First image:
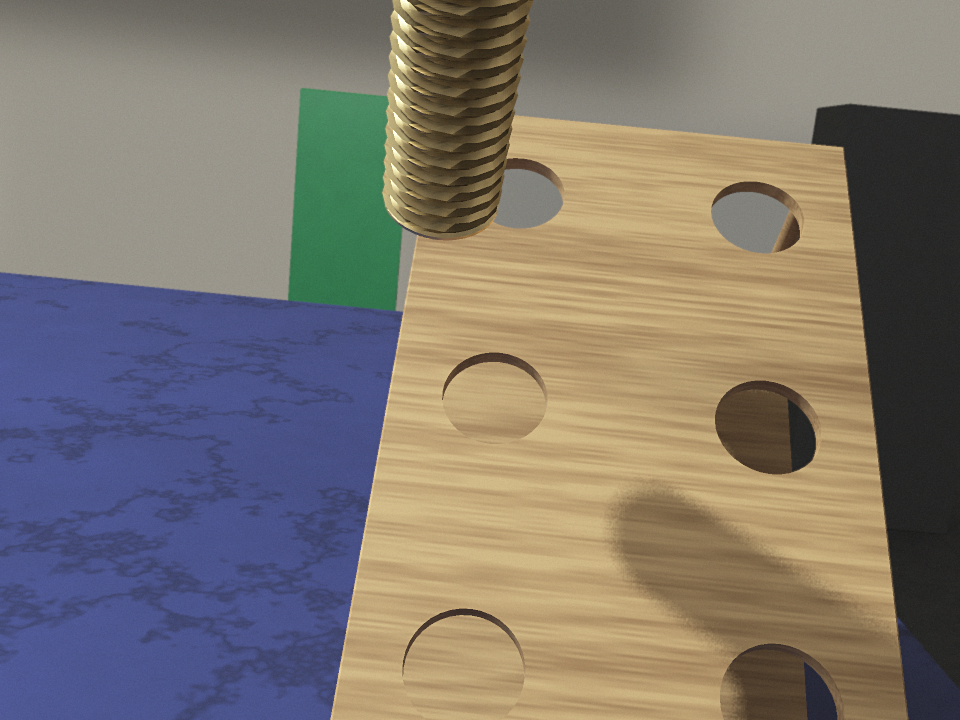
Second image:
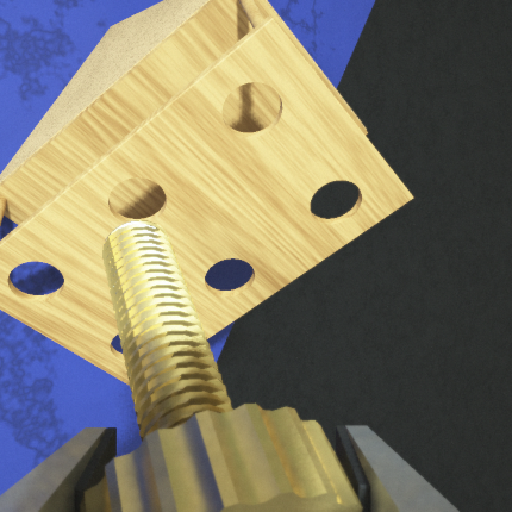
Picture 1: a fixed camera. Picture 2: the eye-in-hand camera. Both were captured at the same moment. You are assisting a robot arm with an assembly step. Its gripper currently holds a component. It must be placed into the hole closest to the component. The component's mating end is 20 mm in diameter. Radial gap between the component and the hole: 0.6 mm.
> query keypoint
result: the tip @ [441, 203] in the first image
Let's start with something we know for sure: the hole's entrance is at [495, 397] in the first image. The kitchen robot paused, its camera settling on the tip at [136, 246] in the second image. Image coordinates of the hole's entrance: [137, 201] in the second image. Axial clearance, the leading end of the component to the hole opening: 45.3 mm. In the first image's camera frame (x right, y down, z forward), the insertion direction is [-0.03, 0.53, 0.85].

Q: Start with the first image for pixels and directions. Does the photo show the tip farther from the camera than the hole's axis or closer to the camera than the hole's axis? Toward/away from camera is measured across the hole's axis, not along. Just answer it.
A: Farther
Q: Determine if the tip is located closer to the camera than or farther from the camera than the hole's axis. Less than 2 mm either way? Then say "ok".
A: Farther
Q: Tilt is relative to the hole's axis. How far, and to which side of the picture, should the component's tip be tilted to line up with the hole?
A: 4° to the right
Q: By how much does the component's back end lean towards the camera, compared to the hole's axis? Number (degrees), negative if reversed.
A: -8
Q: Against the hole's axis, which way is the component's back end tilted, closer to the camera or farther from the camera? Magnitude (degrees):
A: Farther, 8°
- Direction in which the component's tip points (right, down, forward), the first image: [-0.11, 0.65, 0.76]
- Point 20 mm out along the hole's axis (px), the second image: [138, 235]
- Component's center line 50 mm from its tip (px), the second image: [174, 377]
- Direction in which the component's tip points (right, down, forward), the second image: [-0.31, -0.50, 0.81]
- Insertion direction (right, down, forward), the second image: [-0.15, -0.55, 0.82]
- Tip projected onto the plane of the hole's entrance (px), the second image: [134, 165]
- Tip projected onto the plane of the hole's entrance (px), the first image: [442, 348]
